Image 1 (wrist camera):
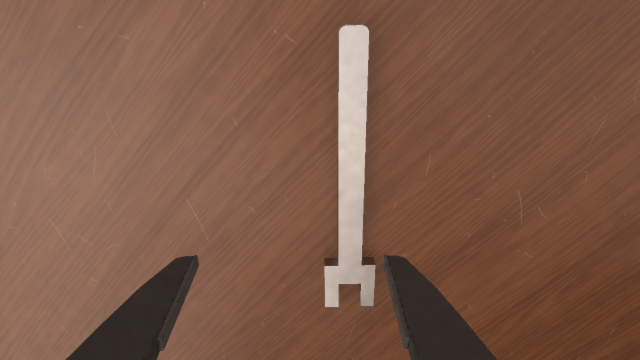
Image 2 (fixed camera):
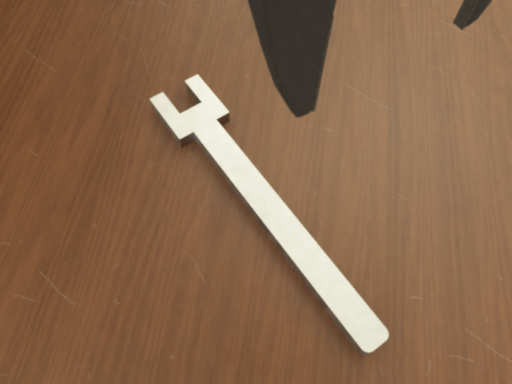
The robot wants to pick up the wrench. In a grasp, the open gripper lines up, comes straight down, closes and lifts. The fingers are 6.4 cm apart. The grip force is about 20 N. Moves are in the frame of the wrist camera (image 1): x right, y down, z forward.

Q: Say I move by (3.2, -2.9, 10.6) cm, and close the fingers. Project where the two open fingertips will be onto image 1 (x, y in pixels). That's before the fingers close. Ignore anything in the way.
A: (303, 177) and (407, 177)

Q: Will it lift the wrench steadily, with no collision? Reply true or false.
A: true
